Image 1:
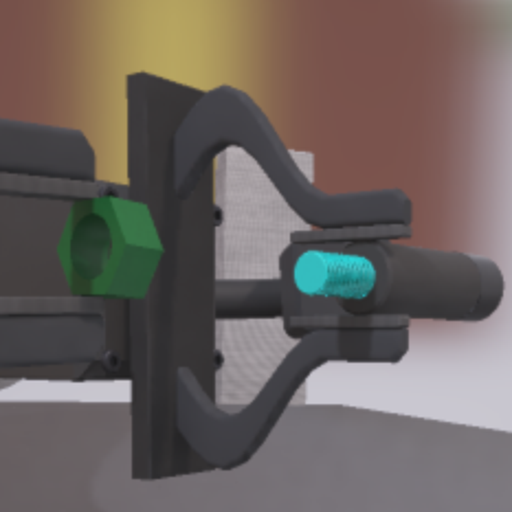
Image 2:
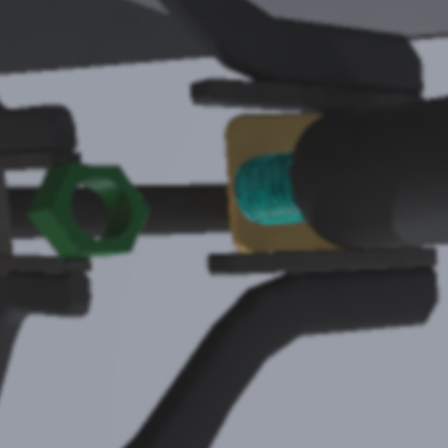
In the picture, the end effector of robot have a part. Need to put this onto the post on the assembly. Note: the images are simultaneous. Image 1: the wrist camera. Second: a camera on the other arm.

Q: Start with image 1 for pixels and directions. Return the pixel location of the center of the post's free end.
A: [309, 273]
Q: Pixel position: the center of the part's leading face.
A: [128, 253]
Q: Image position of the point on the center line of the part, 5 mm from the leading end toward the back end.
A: [100, 248]
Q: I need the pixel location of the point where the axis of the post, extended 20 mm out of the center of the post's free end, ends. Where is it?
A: [233, 265]
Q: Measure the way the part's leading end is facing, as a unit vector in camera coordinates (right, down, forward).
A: [0.62, -0.04, 0.78]
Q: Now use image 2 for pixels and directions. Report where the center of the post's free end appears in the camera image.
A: [261, 190]
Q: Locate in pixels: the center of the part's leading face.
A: [101, 208]
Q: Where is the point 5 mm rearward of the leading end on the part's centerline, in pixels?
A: [84, 212]
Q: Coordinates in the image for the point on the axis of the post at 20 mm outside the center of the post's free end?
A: [168, 199]
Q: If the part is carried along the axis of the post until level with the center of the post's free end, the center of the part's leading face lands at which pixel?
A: [300, 189]
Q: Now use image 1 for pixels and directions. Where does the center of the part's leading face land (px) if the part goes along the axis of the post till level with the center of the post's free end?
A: [333, 273]
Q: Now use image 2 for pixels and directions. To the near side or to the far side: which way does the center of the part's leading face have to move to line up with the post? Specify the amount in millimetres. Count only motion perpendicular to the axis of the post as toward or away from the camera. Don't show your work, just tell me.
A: Near side, 5.4 mm
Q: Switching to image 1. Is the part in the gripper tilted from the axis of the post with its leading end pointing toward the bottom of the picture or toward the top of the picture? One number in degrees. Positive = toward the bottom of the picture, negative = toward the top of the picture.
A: 3
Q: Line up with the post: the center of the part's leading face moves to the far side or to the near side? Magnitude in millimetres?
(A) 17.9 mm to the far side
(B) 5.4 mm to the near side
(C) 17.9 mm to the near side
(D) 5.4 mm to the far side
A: D
